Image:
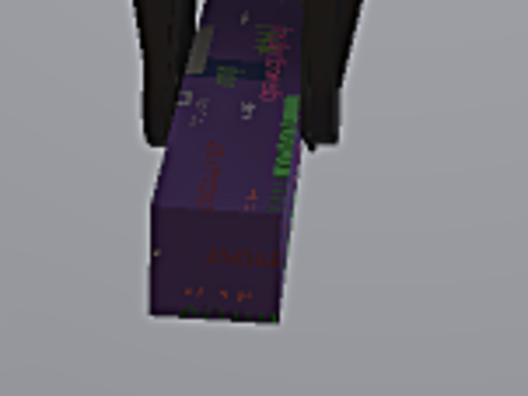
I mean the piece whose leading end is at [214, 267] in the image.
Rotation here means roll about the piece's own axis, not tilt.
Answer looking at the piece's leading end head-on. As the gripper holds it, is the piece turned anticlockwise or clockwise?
Clockwise
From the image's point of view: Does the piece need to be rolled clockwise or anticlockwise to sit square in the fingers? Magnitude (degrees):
5° anticlockwise
